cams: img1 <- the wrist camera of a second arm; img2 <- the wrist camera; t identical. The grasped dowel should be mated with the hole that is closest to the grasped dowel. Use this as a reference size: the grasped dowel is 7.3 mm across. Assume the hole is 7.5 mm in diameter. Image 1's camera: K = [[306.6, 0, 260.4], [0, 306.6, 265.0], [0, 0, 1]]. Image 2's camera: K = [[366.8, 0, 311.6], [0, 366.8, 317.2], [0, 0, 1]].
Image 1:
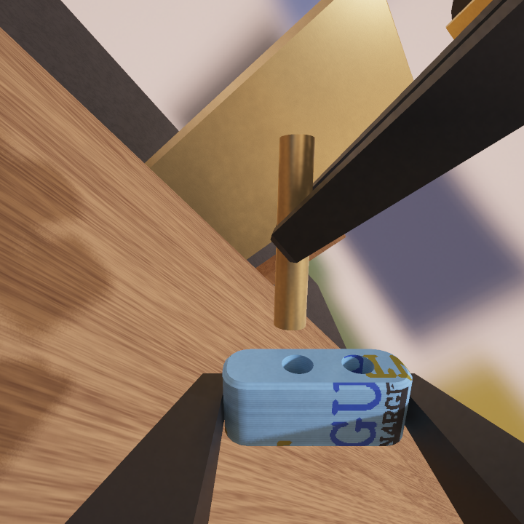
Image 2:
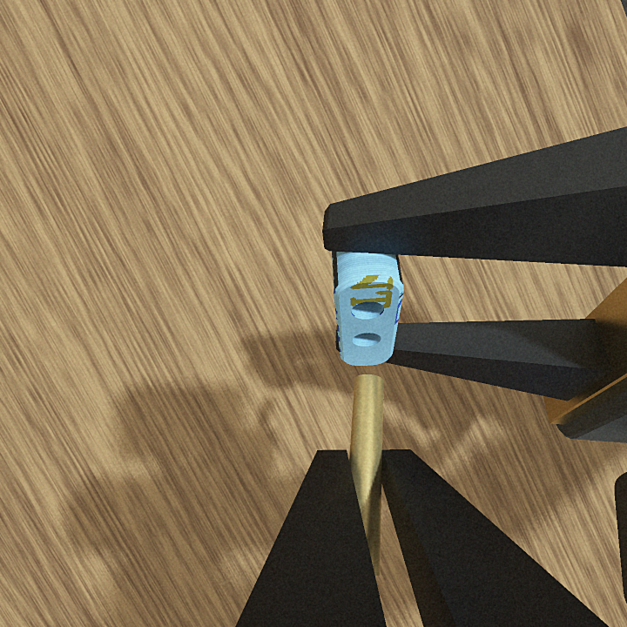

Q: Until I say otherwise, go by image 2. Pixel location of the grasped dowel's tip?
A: x=369, y=380
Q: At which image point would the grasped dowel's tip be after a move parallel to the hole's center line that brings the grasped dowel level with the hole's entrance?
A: x=365, y=343
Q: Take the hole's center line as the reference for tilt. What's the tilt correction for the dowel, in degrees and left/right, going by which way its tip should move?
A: 7° left
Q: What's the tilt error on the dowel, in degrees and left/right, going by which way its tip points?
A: 7° right
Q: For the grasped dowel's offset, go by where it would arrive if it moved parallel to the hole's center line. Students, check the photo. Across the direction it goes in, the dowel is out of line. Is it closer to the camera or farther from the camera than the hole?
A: Farther
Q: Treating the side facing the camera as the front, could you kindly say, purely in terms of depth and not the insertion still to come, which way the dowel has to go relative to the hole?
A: Toward the front
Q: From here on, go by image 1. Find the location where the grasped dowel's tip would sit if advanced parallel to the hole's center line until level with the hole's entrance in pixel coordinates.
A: x=288, y=363
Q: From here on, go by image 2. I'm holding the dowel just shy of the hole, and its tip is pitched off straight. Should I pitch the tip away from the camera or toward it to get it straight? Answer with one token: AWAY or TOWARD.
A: TOWARD
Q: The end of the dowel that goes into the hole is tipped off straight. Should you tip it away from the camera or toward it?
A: toward
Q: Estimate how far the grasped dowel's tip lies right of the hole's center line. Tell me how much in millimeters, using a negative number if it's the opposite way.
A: -0.3
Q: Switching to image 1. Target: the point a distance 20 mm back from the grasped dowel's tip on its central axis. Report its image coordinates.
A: x=293, y=236
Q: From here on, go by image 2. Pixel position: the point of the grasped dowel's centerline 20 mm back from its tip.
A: x=365, y=463
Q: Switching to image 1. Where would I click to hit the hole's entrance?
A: x=297, y=363
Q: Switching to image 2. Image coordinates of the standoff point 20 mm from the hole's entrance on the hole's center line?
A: x=373, y=415
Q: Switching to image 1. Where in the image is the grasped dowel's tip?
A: x=289, y=324
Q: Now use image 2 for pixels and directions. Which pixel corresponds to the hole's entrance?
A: x=366, y=339
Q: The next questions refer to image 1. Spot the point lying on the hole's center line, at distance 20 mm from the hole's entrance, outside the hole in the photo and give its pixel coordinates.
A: x=300, y=285
